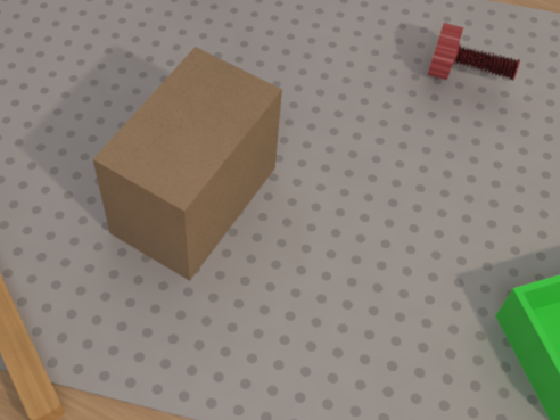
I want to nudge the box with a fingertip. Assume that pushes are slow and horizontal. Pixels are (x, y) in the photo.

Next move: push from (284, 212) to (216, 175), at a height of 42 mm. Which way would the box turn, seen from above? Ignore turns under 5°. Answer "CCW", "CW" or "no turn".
no turn
